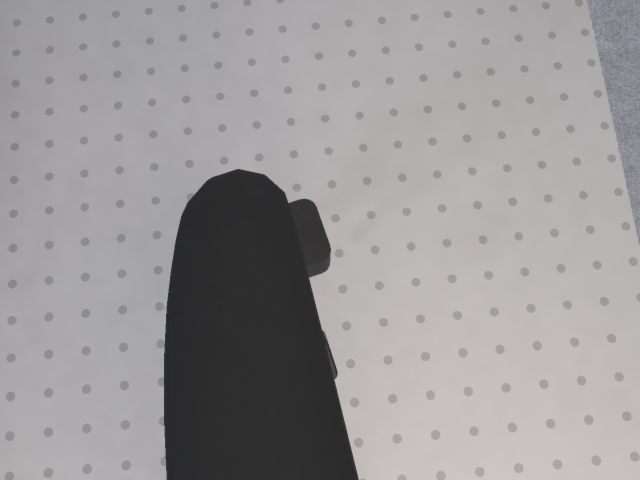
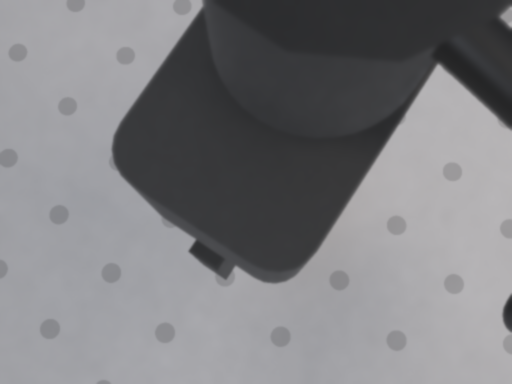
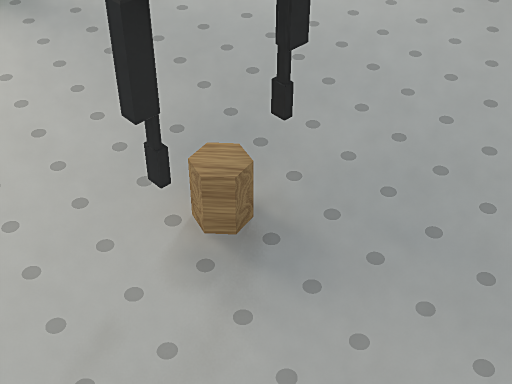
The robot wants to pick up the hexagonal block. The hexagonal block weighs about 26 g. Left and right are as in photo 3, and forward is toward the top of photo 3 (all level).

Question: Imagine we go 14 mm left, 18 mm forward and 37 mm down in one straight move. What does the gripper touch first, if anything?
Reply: Nothing
